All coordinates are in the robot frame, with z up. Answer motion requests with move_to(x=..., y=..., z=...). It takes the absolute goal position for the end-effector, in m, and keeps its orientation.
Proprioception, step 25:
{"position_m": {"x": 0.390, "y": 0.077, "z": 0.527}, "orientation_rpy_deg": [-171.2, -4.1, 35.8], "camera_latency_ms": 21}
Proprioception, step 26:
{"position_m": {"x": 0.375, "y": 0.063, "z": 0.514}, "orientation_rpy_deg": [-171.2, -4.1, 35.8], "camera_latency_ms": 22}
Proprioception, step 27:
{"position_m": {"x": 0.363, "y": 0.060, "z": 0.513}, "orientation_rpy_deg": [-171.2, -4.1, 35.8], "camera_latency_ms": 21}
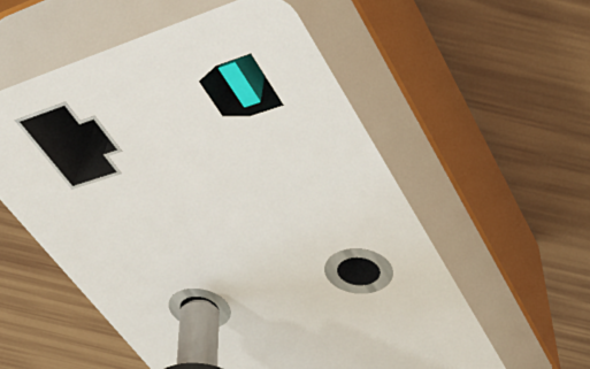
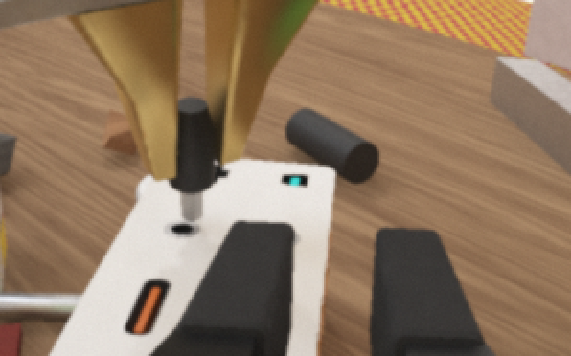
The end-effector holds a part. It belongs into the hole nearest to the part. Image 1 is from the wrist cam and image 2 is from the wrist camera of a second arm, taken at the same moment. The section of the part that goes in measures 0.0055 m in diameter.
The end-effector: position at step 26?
{"x": 0.375, "y": 0.063, "z": 0.514}
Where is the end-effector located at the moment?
{"x": 0.363, "y": 0.060, "z": 0.513}
